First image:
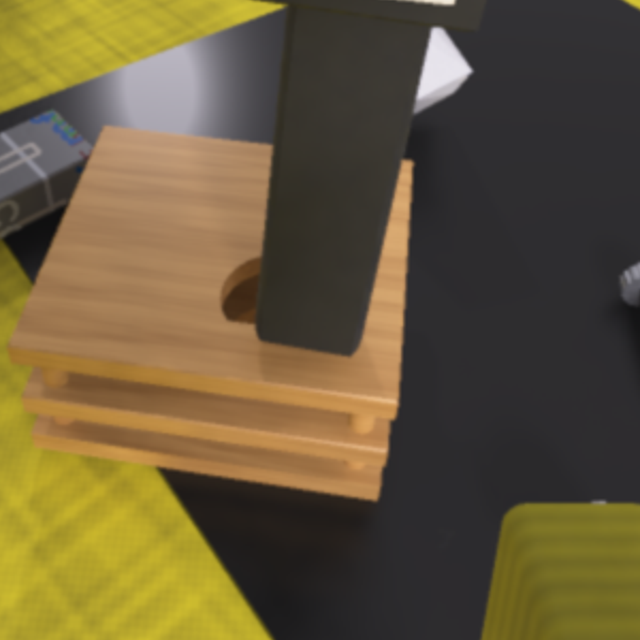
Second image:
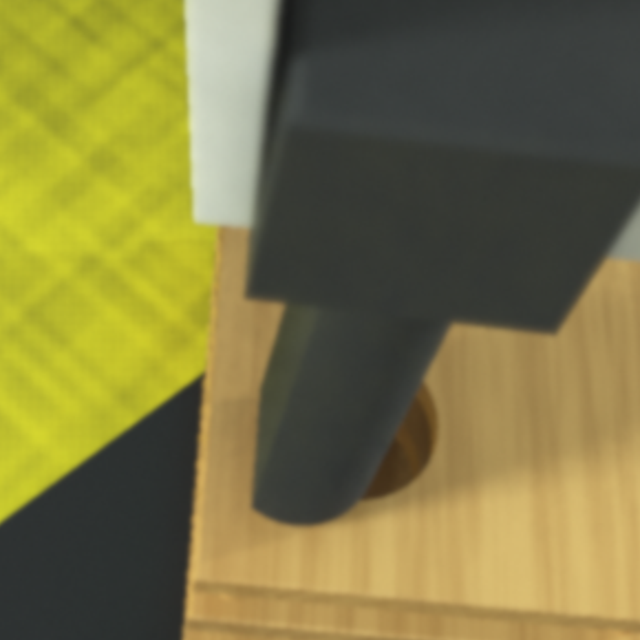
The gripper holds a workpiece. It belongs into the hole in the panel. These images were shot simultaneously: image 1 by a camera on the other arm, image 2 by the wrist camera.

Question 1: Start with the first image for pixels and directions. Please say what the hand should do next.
Tilt the workpiece's back end 2.8 degrees left, pivoting on its bottom. Shift the workpiece 0.6 cm left and 0.8 cm farther from the camera. Then guide it straight in.
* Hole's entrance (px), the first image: [279, 298]
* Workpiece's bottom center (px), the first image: [309, 324]
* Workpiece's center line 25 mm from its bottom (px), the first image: [324, 228]
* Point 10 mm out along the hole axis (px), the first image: [281, 263]
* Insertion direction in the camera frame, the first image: [-0.01, 0.72, 0.69]
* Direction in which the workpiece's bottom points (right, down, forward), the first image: [-0.07, 0.74, 0.67]
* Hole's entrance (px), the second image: [353, 419]
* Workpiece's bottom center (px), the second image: [298, 451]
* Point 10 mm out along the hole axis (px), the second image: [363, 388]
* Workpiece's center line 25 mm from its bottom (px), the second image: [326, 380]
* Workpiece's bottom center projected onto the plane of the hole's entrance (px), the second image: [296, 458]
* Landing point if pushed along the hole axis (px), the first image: [308, 333]
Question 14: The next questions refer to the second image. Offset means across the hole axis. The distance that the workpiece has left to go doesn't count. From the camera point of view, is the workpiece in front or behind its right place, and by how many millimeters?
In front, 8 mm
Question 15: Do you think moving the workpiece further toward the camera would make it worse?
Yes
